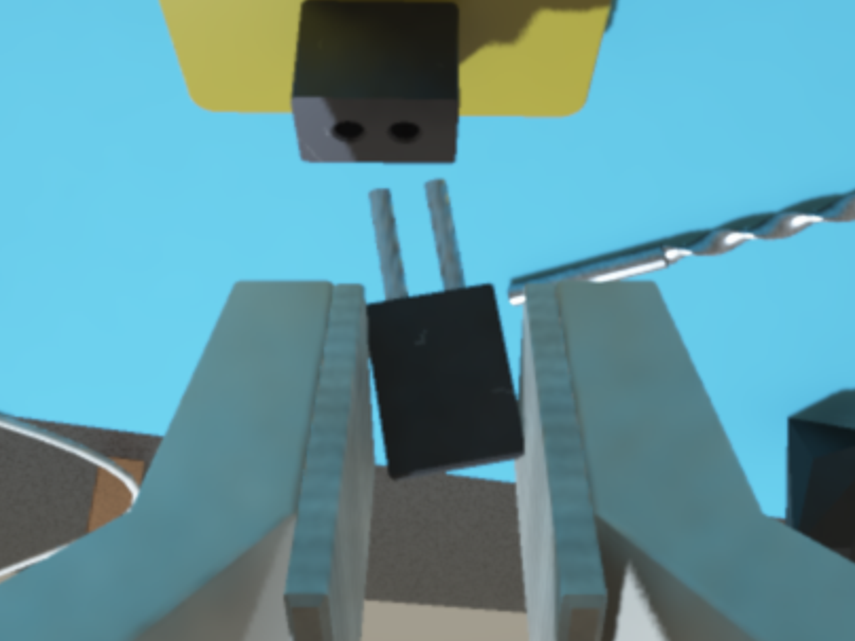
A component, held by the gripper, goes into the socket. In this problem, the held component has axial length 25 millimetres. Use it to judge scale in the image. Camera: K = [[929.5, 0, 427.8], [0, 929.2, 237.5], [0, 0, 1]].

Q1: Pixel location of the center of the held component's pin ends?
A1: [407, 187]
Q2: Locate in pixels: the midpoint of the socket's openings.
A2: [376, 132]
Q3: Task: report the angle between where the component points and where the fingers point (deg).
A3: 41
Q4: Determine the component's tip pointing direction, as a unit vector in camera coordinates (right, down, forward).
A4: [-0.17, -0.94, 0.28]
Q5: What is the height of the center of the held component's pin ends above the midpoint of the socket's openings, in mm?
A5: 4.8
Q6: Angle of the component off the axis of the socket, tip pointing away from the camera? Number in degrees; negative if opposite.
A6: -14
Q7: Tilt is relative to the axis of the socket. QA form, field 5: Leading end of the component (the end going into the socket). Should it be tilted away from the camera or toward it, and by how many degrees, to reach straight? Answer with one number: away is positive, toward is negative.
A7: 14°
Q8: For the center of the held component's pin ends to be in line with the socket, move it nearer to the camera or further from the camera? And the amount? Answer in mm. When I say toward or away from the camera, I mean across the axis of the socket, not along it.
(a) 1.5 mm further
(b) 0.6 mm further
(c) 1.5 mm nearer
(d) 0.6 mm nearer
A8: c
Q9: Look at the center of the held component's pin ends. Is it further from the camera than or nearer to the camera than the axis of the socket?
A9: further
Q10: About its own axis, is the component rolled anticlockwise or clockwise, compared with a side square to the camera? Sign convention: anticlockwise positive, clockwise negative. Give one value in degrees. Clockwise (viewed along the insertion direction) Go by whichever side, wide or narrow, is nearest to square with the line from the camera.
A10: -2
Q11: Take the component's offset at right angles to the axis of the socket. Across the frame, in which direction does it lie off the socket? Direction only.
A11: right
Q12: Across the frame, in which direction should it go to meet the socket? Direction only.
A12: left
